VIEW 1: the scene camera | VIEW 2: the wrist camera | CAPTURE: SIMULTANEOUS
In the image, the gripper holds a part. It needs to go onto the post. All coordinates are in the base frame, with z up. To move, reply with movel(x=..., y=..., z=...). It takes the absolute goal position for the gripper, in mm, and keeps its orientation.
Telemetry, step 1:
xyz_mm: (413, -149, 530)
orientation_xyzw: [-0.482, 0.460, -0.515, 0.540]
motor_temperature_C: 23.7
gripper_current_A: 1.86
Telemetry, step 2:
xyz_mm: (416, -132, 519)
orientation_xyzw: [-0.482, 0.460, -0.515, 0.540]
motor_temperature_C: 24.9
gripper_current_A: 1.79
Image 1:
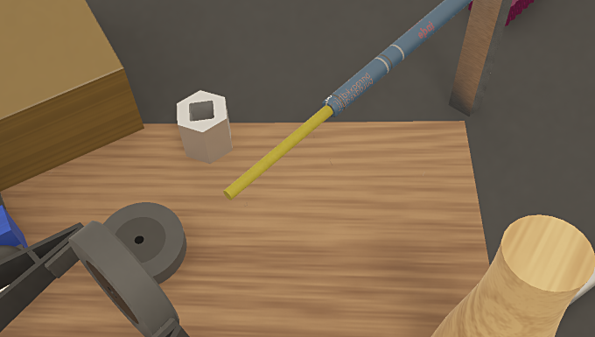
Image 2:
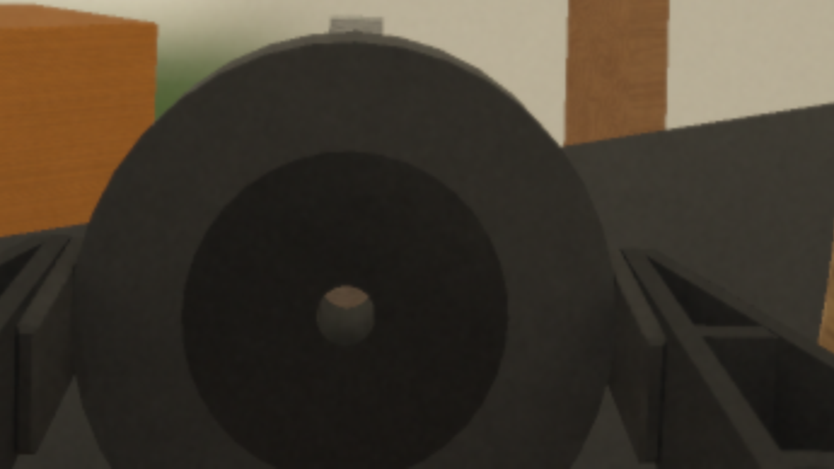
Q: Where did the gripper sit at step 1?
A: (413, -149, 530)
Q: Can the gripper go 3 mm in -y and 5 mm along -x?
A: movel(x=411, y=-135, z=519)
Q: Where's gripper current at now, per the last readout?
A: 1.79 A
